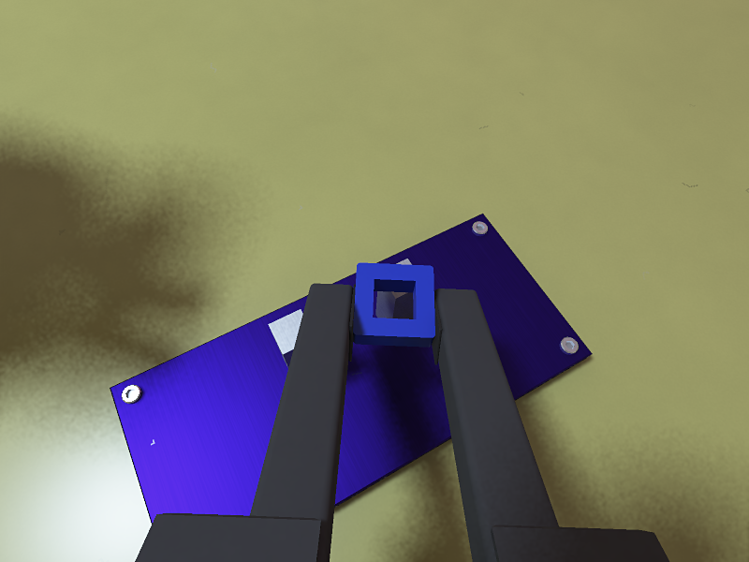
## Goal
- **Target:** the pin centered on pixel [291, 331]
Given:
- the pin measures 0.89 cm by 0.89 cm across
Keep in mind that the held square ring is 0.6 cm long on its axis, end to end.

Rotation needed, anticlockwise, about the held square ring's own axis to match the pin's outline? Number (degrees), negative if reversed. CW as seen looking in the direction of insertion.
31
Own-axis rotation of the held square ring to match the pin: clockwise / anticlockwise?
anticlockwise
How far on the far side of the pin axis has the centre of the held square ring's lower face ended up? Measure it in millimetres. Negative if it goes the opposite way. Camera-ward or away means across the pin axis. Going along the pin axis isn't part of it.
0.5
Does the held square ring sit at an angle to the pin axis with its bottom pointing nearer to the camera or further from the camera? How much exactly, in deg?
0 degrees
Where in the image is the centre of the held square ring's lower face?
[392, 310]
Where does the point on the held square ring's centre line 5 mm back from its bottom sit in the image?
[394, 301]
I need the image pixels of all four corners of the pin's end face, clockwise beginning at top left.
[268, 324], [300, 308], [315, 338], [282, 354]
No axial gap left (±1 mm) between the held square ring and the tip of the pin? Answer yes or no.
no
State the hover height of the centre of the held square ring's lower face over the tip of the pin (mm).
6.3
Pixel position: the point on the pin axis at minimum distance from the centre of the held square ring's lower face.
[288, 321]
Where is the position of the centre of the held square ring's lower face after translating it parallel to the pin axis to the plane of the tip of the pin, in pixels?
[391, 320]
